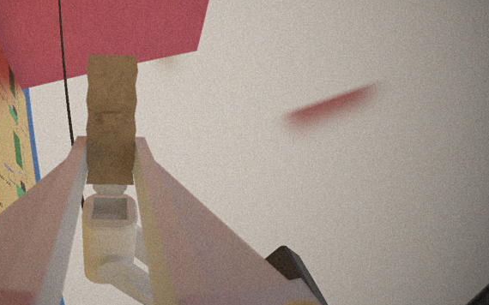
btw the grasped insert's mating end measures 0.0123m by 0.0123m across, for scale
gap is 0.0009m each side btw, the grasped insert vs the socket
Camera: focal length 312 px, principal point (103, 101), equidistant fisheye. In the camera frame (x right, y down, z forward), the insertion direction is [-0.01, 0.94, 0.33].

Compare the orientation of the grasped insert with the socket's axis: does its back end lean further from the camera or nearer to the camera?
further
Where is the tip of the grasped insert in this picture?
(109, 191)
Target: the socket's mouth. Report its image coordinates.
(110, 208)
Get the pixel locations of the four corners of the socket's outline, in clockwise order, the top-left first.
(93, 197), (127, 197), (128, 219), (91, 219)
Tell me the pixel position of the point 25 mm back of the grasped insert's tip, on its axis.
(111, 127)
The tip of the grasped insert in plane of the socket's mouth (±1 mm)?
no
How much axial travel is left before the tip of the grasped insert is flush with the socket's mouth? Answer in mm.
8.5 mm
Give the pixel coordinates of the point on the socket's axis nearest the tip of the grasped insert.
(110, 190)
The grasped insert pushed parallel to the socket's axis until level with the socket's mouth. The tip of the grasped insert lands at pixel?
(109, 208)
